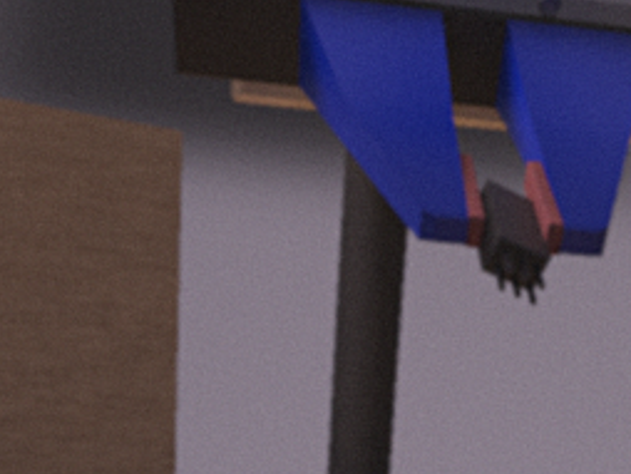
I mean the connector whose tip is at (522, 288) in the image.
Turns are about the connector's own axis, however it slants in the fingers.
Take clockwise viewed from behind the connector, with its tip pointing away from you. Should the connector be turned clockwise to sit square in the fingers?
Yes
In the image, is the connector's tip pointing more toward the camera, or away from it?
Toward
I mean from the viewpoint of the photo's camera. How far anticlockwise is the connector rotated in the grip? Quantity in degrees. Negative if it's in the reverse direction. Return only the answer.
-19
